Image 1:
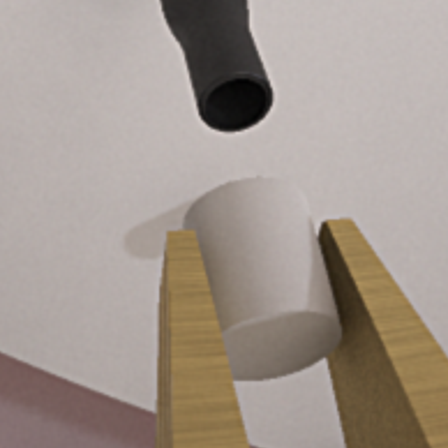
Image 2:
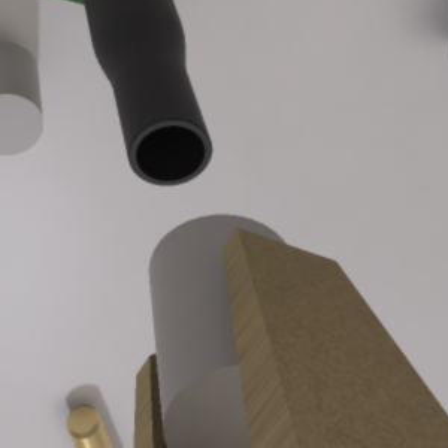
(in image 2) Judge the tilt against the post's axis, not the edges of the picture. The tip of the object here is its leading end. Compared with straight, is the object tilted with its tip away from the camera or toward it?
It's tilted with its tip away from the camera.
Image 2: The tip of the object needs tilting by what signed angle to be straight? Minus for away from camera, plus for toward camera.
+4°
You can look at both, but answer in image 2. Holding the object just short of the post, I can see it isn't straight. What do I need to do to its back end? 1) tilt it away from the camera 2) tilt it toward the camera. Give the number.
1
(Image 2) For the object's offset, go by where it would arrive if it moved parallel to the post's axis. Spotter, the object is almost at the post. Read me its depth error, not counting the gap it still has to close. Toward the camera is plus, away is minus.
+3.0 mm
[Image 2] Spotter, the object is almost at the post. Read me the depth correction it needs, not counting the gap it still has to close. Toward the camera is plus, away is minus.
-3.0 mm
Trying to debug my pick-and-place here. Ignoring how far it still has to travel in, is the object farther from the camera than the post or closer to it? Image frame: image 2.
Closer
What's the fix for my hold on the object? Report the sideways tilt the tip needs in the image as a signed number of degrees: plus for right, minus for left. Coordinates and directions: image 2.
-5°
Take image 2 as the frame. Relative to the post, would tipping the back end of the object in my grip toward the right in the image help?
Yes
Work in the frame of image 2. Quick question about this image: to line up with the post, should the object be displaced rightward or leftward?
It should be displaced leftward.
